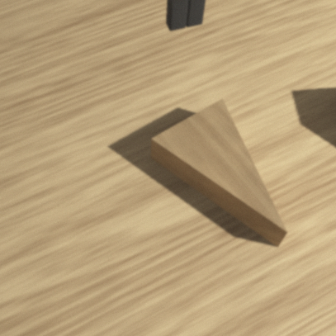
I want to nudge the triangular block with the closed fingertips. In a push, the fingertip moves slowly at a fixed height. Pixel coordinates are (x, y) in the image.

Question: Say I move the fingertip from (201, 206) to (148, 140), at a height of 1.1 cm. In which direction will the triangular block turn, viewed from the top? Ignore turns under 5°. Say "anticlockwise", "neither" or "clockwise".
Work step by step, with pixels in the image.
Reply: In the image, it goes mostly up.
The center of mass is at (216, 162).
The push's line passes left of the center of mass.
Pushing up, left of the center of mass, turns it clockwise.
Answer: clockwise
